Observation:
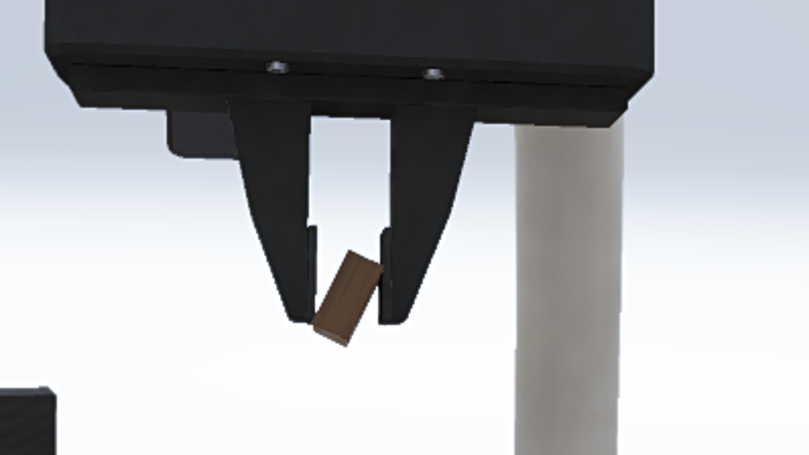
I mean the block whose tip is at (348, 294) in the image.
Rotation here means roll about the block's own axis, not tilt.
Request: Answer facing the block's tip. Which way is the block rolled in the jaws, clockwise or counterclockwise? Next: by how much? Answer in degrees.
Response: 25° clockwise
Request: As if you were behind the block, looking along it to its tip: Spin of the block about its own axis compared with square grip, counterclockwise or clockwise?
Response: Counterclockwise
